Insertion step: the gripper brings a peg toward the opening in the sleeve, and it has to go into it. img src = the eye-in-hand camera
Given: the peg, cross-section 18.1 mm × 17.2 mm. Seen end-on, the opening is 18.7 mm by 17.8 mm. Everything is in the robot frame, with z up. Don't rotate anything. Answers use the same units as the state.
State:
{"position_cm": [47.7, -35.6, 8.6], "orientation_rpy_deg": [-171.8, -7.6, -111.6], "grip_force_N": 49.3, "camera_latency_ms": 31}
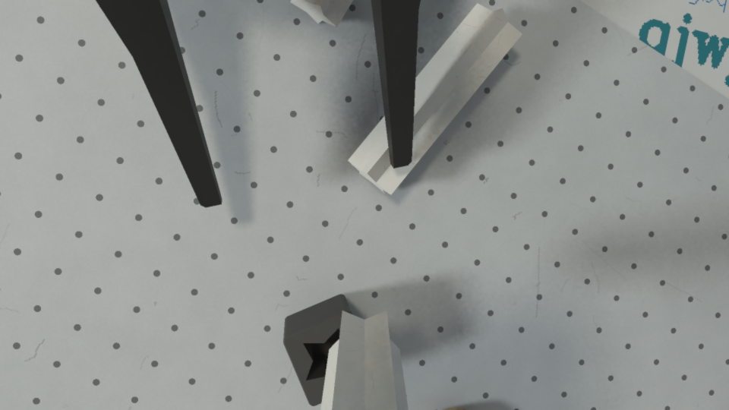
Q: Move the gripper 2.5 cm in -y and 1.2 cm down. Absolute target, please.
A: [47.7, -38.1, 7.4]

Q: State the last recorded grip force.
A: 49.3 N
